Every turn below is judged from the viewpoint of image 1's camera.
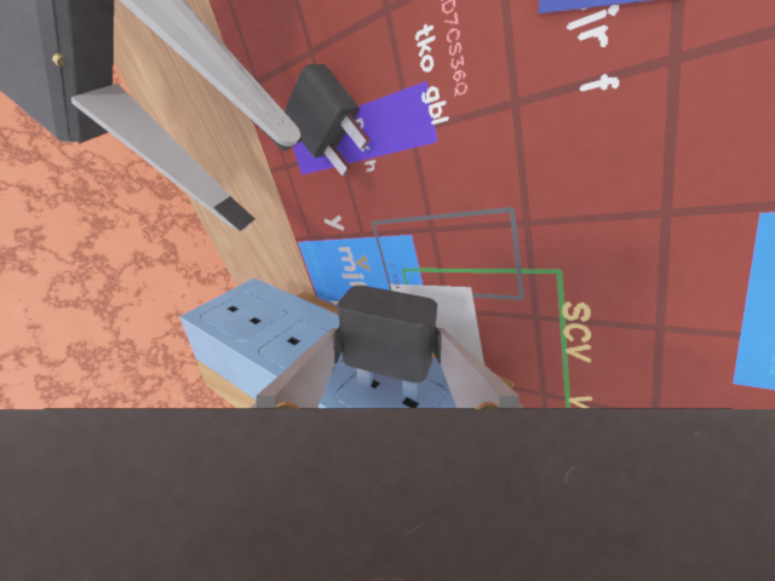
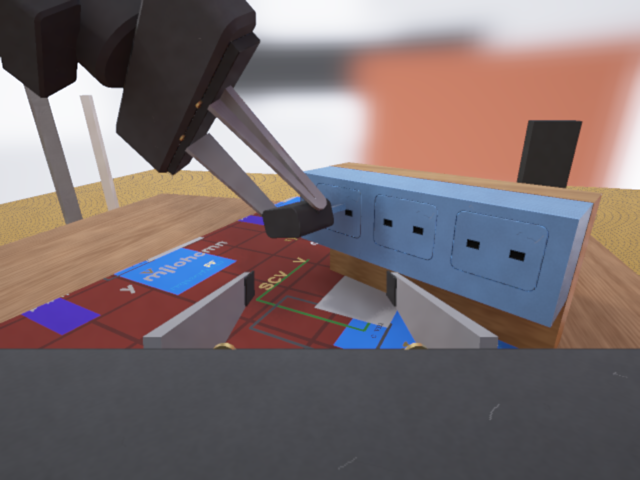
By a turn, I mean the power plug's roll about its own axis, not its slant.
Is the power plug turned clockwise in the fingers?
yes
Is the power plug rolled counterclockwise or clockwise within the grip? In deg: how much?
clockwise, 19 degrees
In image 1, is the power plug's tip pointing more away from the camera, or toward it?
away
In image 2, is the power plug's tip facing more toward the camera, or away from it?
away
